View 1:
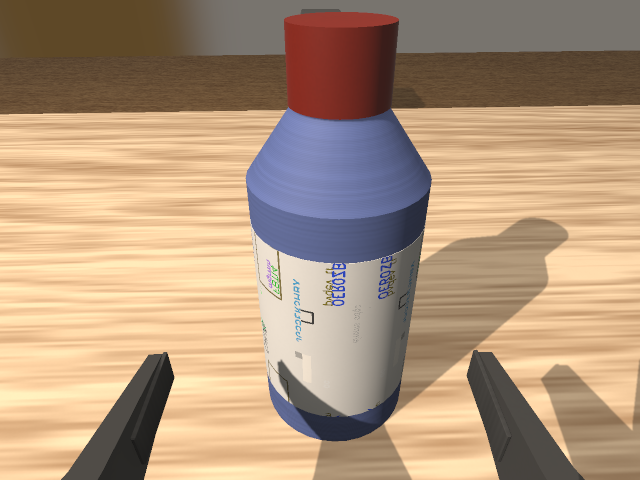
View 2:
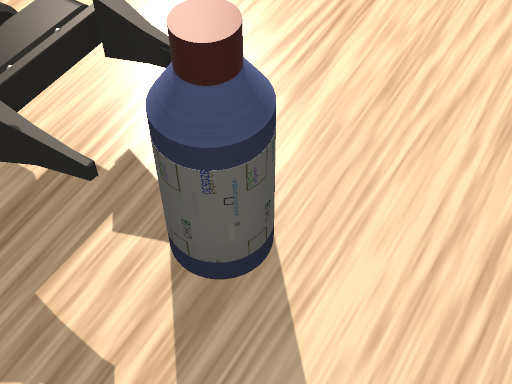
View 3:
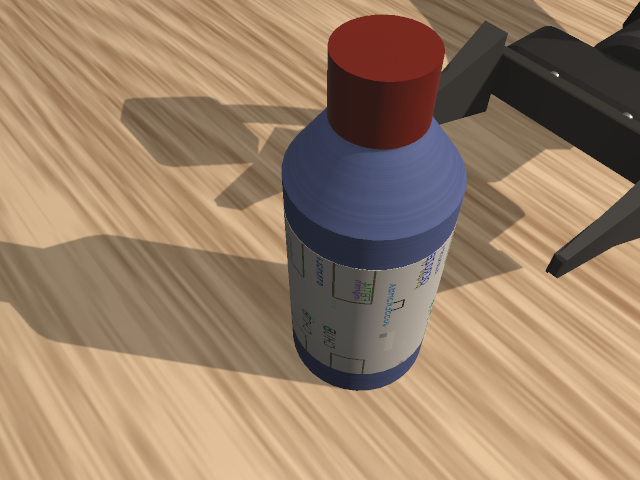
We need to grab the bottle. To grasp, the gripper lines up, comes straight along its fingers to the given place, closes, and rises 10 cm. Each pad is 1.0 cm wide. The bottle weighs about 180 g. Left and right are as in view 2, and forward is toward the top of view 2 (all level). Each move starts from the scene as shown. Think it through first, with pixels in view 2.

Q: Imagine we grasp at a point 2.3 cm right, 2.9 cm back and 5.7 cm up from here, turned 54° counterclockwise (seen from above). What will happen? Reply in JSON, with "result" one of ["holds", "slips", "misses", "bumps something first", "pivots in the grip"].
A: Open fingertips: (155, 7) and (218, 128)
Their height above the table: 11.7 cm
Way in: clear.
The fingers overlap it by 0.6 cm from their tips.
They meet a corner or a slope.
That's too steep for friction to hold.
Answer: {"result": "slips"}

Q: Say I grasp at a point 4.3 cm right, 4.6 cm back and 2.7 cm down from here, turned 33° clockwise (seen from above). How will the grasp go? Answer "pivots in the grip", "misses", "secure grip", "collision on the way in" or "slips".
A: Open fingertips: (162, 257) and (314, 199)
Their height above the table: 3.3 cm
Way in: clear.
The fingers overlap it by 4.9 cm from their tips.
Width at the pads: 5.3 cm
Once gripped, the pads press on it head-on.
Weight: about 180 g
Center of mass: (215, 161)
The pads can hold that.
Answer: secure grip
